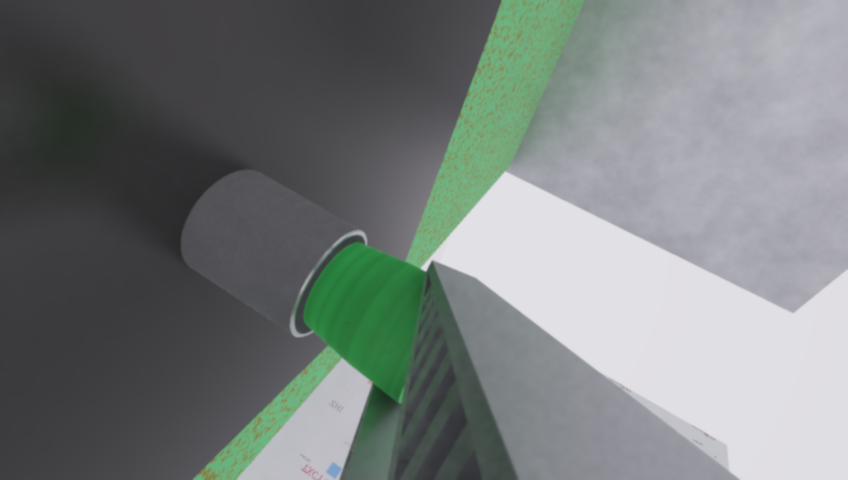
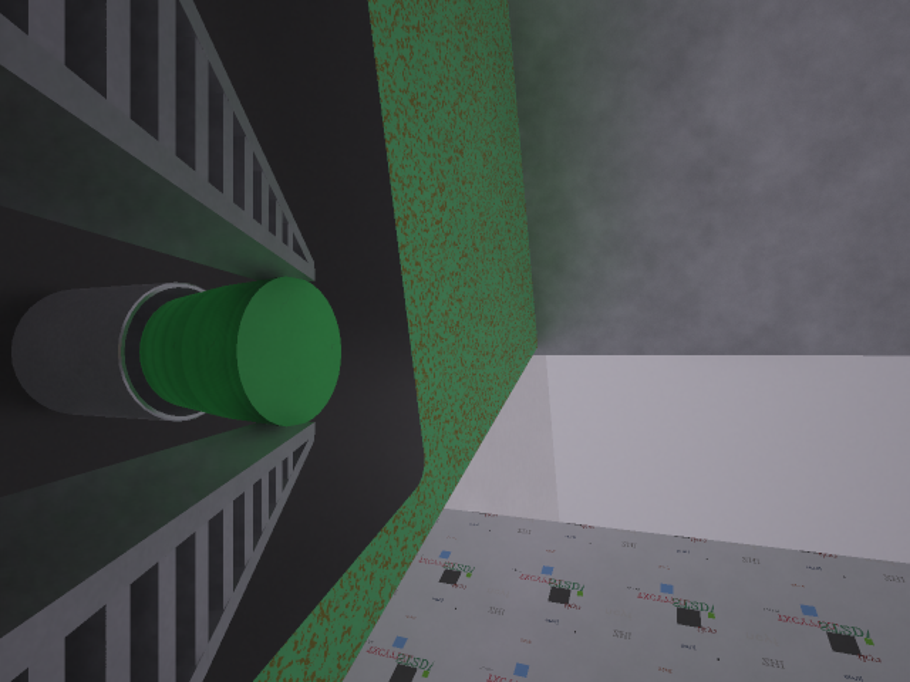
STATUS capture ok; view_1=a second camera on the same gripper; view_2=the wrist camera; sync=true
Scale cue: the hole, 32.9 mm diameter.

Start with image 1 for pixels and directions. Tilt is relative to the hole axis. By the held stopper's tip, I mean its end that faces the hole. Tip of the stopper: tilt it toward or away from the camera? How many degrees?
Toward, 2°
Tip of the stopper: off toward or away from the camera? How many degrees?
Away, 2°
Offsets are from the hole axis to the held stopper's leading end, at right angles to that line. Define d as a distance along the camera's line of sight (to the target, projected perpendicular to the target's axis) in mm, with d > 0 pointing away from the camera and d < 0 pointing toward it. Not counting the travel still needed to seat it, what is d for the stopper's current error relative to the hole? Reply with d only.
1.0
